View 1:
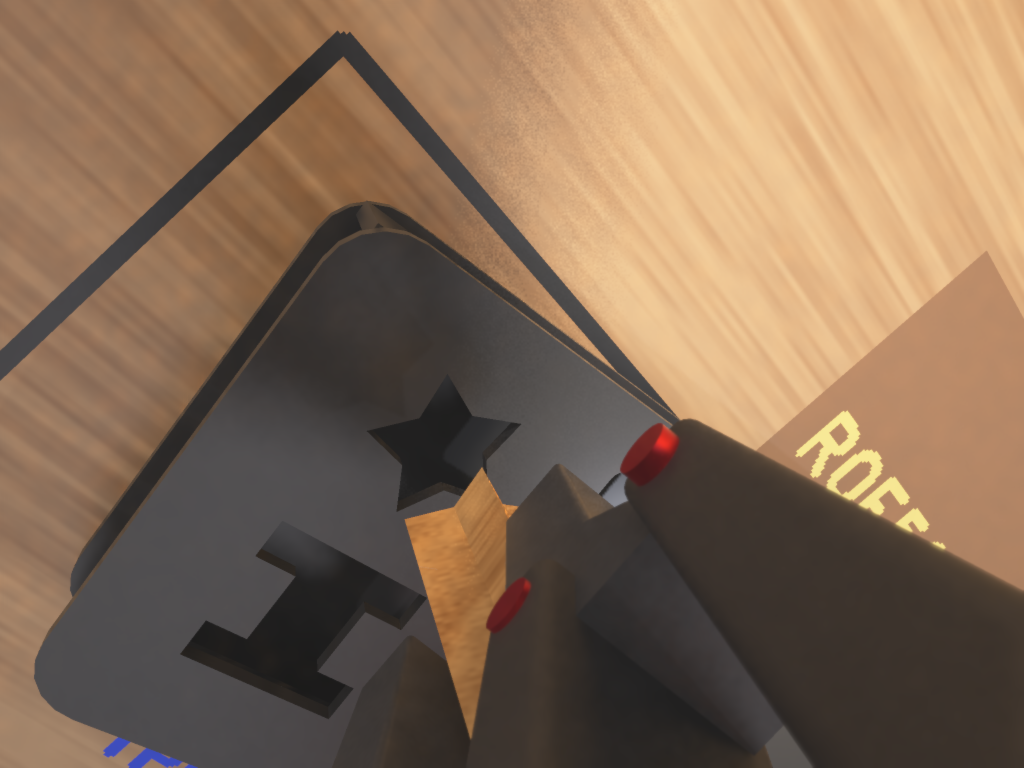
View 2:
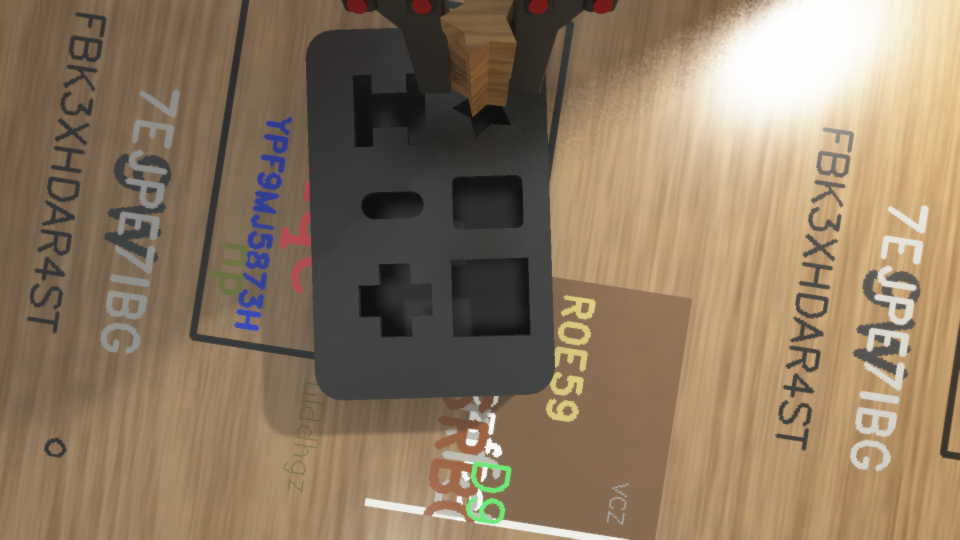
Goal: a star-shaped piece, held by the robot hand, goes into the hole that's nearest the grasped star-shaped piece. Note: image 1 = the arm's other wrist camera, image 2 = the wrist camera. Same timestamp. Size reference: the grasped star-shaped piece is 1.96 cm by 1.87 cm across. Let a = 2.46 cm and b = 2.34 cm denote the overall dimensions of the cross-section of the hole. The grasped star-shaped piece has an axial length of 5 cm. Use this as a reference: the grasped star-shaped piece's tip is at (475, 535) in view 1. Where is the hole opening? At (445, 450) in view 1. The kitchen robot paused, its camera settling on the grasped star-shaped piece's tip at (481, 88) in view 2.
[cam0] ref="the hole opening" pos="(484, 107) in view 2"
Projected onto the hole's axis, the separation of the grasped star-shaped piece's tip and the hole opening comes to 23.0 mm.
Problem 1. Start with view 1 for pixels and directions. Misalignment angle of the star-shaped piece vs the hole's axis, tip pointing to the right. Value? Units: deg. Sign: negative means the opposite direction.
-1

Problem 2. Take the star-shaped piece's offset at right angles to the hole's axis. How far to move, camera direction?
2 mm toward the camera.

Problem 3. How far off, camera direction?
2 mm too far from the camera.

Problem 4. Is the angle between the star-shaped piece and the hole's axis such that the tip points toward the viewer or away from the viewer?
Toward

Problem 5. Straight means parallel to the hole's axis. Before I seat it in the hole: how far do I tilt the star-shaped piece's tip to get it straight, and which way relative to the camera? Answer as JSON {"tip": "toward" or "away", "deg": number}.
{"tip": "away", "deg": 2}

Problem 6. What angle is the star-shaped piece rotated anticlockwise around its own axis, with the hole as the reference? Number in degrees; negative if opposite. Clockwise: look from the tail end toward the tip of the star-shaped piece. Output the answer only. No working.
-2

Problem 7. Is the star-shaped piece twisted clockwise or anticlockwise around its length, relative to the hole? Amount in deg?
Clockwise, 2 deg
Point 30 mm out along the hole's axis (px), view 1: (484, 551)
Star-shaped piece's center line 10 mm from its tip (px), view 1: (494, 578)
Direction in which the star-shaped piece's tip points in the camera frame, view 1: [-0.27, -0.37, 0.89]
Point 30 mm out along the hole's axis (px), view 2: (485, 75)
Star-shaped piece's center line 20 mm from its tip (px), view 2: (482, 65)
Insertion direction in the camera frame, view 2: [0.00, 0.00, 1.00]
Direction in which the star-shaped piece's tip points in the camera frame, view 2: [0.00, -0.04, 1.00]
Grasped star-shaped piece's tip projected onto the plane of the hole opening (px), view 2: (481, 110)
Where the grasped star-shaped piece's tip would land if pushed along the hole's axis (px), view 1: (447, 461)
